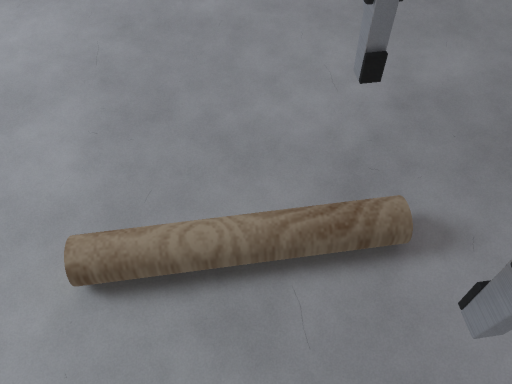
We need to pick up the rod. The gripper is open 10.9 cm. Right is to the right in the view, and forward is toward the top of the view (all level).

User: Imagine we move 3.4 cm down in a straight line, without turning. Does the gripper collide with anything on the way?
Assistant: No
